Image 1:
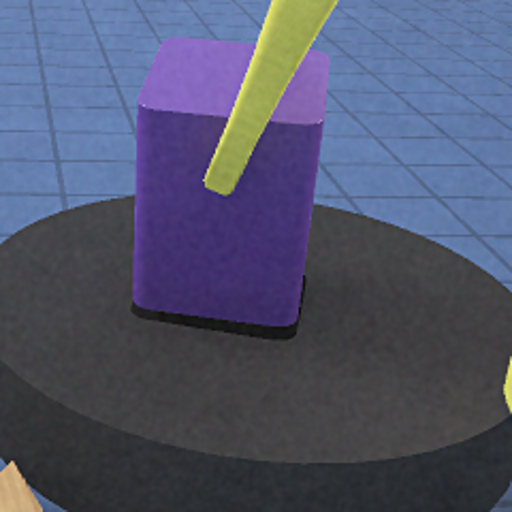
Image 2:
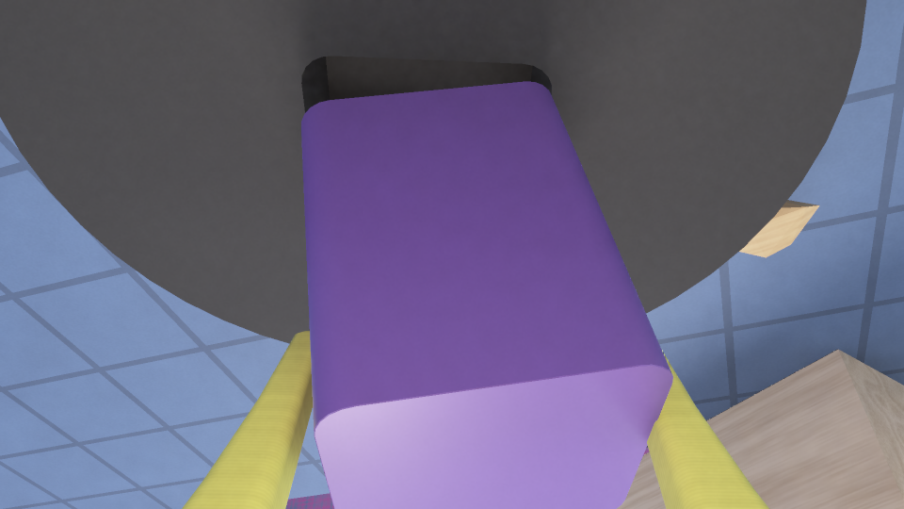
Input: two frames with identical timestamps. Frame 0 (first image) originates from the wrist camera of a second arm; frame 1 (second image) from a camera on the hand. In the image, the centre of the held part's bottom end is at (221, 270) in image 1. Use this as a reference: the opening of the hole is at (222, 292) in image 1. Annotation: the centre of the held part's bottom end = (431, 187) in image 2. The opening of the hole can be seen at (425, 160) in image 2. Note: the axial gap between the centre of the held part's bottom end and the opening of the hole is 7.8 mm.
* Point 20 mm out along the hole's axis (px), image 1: (228, 231)
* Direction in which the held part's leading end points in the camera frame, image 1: [-0.02, 0.83, 0.55]
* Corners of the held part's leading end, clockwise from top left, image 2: (296, 102), (555, 78), (534, 252), (329, 277)
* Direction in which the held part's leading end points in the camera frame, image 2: [-0.16, -0.73, 0.67]
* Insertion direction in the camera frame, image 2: [0.00, -0.73, 0.68]
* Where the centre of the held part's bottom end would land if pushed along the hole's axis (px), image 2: (432, 162)
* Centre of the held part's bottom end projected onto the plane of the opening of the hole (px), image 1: (219, 294)

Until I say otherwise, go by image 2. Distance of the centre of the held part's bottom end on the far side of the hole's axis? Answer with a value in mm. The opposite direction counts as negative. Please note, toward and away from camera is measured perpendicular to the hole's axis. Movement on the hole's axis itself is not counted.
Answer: 0.5

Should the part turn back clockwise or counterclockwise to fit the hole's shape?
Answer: clockwise

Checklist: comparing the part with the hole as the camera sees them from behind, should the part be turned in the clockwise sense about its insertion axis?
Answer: Yes

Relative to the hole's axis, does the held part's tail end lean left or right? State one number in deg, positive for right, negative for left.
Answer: 10

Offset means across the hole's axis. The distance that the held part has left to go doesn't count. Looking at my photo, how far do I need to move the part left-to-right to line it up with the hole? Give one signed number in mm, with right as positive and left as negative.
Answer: -1.4 mm

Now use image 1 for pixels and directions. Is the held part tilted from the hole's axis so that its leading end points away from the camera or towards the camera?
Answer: Away
